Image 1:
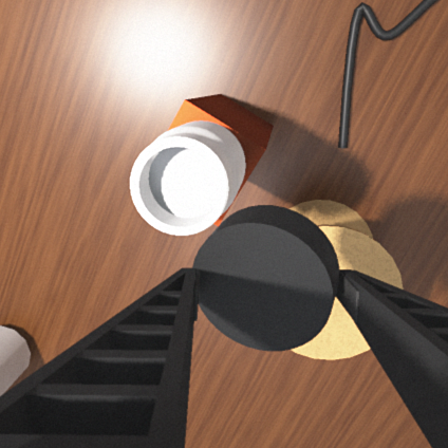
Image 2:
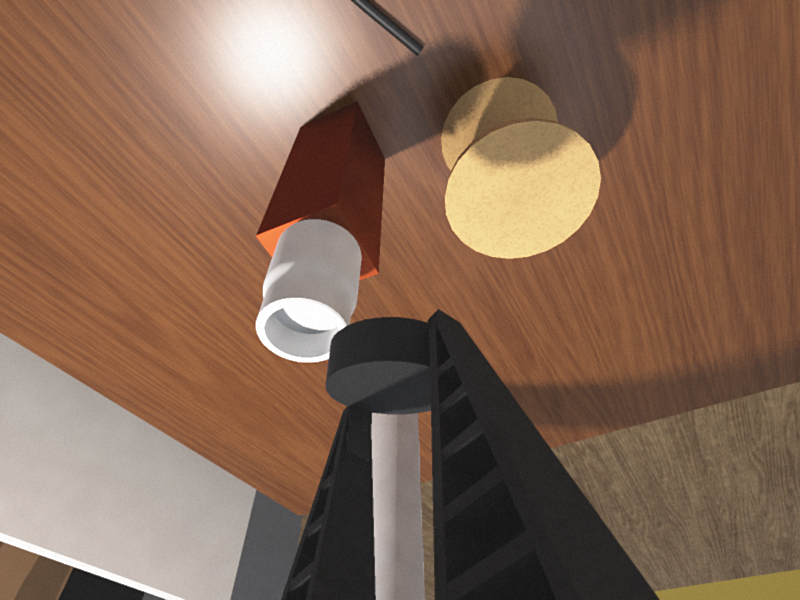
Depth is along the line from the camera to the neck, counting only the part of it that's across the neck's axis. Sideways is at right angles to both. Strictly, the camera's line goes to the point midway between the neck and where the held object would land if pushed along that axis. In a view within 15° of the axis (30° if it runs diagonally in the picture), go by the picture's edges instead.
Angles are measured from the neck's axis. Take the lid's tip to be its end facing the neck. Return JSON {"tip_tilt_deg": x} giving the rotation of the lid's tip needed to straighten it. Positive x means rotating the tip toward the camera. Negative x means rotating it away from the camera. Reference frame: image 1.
{"tip_tilt_deg": -11.7}

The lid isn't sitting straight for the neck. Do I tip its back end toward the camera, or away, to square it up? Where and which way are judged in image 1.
Toward

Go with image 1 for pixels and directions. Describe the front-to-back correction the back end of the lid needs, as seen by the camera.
Leaning toward the camera

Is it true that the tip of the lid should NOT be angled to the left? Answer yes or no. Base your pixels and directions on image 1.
no

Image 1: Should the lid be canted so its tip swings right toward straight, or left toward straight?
Left

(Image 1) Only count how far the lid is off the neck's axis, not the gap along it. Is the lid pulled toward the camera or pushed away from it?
pushed

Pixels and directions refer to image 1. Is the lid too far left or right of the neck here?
right
